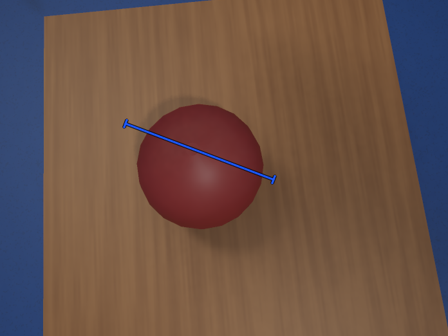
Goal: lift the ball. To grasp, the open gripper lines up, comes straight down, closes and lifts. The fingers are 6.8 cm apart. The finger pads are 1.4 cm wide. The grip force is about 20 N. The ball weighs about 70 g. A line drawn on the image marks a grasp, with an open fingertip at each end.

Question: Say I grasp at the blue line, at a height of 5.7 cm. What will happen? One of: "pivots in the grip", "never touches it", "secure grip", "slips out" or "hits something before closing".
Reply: slips out
